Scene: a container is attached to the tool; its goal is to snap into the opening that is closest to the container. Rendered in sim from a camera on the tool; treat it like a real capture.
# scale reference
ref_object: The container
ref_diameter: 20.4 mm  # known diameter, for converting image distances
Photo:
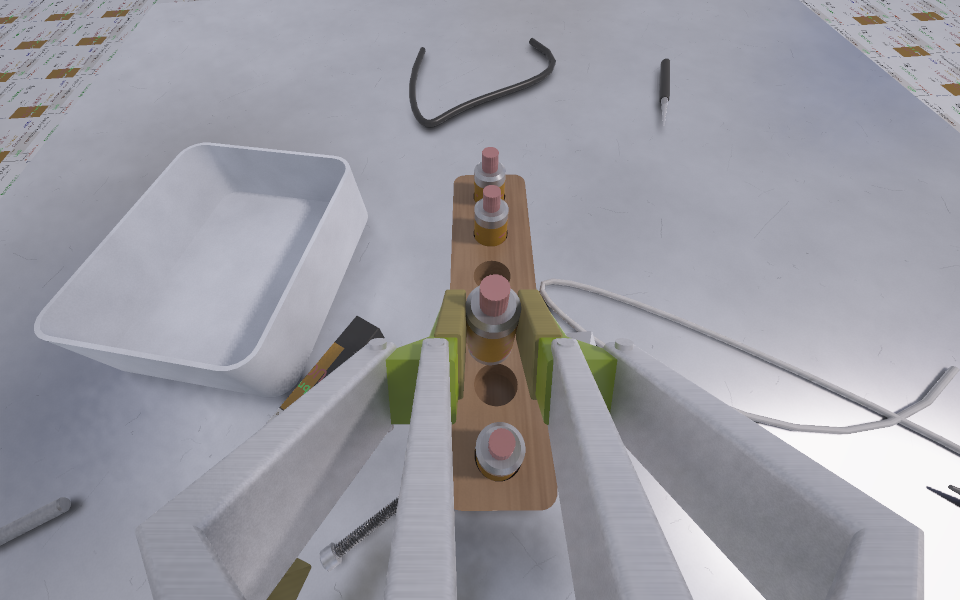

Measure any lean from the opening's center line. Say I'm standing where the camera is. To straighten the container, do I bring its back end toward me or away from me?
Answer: Away
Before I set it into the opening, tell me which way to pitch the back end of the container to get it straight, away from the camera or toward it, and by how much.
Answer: Away from the camera by 2°
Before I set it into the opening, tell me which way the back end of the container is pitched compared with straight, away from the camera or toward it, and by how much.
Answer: Toward the camera by 2°
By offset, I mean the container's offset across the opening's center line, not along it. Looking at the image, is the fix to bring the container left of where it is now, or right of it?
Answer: The fix is to bring it right.
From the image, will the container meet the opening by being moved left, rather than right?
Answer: No
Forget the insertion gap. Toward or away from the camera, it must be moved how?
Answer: Toward the camera
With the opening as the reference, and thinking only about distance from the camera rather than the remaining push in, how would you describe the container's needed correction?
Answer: Closer to the camera
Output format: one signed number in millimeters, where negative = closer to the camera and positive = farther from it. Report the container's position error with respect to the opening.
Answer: 9
